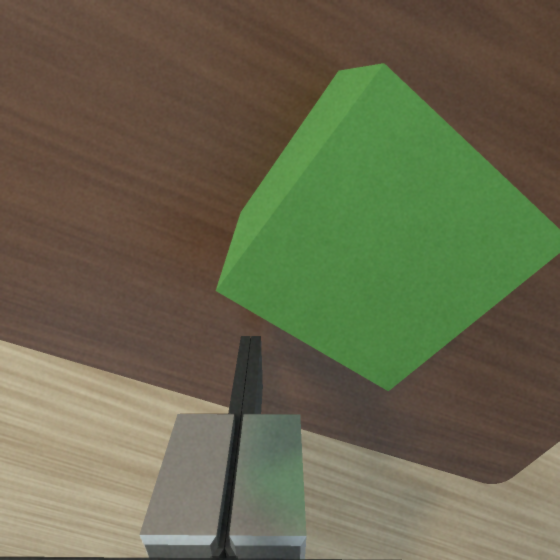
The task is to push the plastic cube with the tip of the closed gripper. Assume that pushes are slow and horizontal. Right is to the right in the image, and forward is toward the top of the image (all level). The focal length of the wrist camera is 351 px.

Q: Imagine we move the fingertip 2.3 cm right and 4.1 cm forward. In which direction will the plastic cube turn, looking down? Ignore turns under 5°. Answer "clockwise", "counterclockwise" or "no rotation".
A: no rotation

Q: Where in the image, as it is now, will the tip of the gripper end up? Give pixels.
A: (329, 250)

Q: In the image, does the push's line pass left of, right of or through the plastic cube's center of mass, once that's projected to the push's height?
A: Through it

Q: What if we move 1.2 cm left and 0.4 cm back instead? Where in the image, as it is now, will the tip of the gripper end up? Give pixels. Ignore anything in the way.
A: (217, 369)
